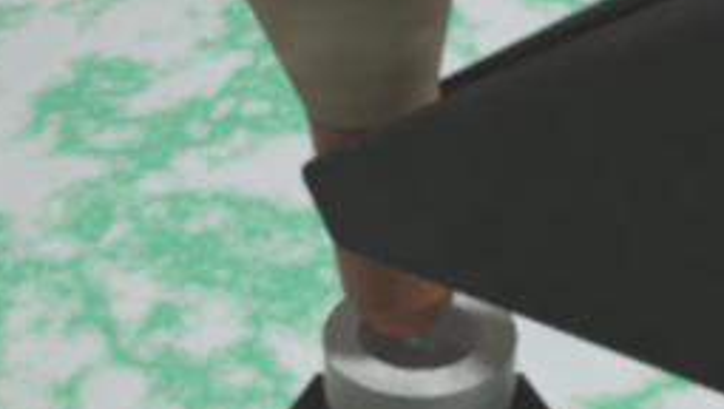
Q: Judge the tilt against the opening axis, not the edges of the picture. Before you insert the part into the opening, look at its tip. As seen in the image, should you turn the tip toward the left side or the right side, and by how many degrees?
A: The left side, 7 degrees
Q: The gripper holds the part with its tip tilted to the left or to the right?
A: The tip is tilted to the right.
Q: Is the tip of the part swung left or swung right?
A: It's swung right.
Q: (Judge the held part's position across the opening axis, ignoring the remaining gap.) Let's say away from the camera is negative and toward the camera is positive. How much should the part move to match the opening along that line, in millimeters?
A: +1 mm
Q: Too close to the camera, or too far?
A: Too far.
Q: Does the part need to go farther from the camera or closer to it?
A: Closer to the camera, by 1 mm.
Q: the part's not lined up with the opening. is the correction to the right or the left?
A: to the right
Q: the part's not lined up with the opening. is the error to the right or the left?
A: to the left
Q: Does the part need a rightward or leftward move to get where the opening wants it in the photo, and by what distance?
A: Rightward, 2 mm
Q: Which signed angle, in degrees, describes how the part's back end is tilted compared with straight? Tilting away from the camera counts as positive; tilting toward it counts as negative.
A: +2°
